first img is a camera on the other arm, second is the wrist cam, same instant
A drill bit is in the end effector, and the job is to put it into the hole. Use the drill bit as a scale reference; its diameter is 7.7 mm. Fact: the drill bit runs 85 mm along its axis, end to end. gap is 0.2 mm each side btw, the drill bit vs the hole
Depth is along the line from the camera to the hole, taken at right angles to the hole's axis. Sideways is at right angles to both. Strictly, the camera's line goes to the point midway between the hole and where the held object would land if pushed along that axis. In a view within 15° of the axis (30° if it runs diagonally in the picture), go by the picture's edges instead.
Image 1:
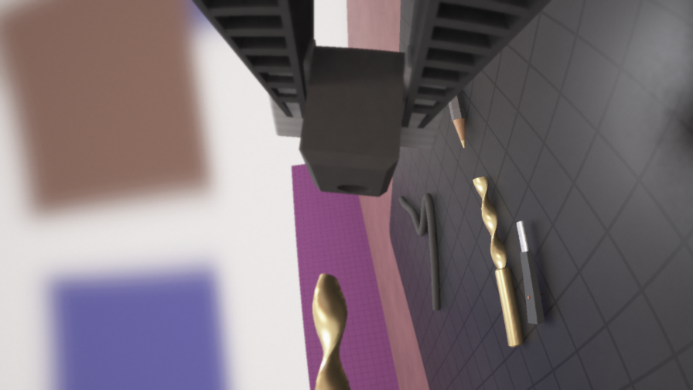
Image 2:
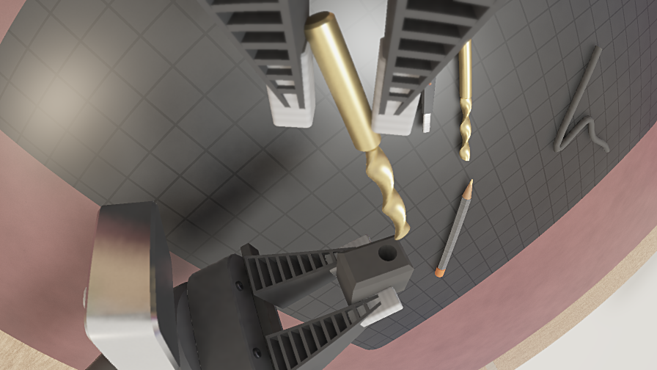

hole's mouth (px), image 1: (354, 189)

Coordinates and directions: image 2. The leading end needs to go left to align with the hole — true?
yes
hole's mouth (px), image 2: (387, 252)
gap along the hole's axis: 21.2 mm

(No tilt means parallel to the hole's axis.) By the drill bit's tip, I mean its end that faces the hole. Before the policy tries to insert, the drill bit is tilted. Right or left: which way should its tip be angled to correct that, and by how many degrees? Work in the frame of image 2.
Left, 20 degrees

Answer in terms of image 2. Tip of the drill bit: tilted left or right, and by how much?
Right by 20°
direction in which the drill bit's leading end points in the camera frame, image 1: [-0.05, -0.85, 0.52]
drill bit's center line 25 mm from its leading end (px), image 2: (387, 191)
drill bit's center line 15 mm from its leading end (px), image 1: (331, 343)
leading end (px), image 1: (329, 278)
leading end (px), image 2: (402, 232)
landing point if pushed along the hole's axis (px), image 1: (338, 188)
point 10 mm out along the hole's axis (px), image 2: (391, 240)
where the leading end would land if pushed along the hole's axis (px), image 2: (393, 259)
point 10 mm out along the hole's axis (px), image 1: (349, 231)

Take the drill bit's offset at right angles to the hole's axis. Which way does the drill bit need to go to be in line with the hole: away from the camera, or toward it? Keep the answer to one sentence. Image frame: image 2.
It needs to go away from the camera.

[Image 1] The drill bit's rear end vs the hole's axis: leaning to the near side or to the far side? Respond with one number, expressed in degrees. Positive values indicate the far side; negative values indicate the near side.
-20

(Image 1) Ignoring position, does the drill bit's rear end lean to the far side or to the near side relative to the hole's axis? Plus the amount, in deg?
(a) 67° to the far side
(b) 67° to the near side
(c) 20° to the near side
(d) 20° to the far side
c

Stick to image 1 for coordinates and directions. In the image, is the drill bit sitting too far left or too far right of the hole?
Left

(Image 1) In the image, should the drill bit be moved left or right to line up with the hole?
Right
